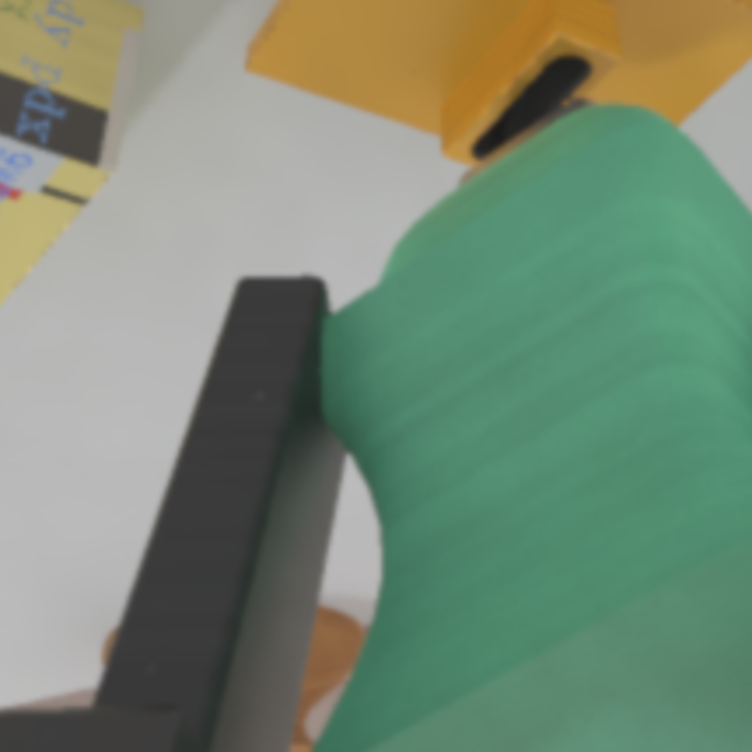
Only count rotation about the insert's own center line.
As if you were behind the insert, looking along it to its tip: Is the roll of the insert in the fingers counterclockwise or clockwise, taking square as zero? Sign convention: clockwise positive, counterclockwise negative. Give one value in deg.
-34
